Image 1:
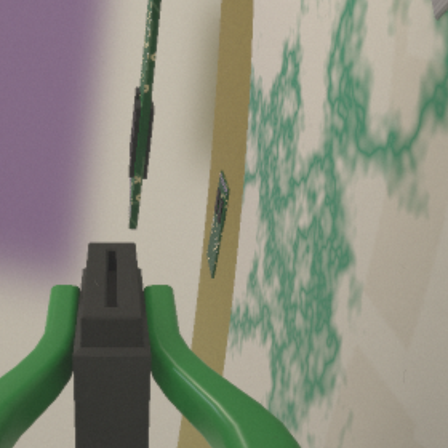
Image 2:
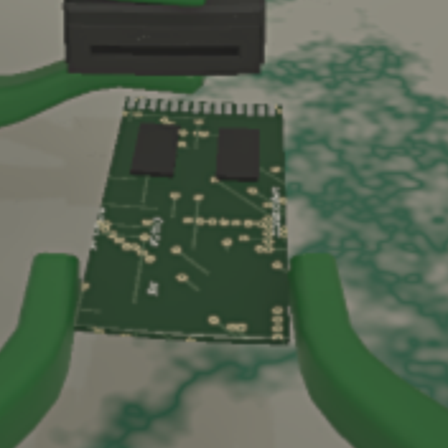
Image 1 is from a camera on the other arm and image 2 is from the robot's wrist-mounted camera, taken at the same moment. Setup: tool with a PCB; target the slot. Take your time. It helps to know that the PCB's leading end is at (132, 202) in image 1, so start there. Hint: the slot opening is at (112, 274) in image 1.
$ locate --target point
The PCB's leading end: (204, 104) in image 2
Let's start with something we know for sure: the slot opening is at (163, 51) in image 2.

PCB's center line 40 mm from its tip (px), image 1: (151, 27)
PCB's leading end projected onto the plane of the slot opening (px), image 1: (132, 260)
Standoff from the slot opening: 14.4 mm
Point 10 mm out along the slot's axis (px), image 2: (162, 73)
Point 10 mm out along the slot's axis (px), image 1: (112, 233)
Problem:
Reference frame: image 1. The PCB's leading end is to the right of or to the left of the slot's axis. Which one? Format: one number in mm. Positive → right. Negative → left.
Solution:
4.4
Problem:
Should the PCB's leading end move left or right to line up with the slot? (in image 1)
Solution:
Left
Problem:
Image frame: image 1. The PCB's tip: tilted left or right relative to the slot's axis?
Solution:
Left
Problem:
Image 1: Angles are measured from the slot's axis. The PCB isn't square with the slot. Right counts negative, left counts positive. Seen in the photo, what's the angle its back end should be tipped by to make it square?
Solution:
5.4°
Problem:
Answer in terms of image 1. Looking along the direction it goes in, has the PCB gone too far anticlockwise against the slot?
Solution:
No
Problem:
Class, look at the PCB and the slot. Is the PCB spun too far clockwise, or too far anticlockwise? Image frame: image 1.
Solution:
clockwise
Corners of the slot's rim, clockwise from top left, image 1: (107, 249), (116, 249), (117, 306), (106, 306)
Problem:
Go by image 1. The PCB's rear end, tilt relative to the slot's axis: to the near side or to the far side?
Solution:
Near side
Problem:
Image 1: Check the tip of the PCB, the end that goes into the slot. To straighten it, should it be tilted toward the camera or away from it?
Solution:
Toward the camera
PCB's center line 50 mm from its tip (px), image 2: (186, 283)
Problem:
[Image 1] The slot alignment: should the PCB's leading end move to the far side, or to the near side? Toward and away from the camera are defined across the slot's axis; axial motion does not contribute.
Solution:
Near side
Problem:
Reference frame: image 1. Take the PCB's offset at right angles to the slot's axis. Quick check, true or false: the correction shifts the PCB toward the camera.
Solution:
True
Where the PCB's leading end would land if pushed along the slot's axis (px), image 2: (202, 71)
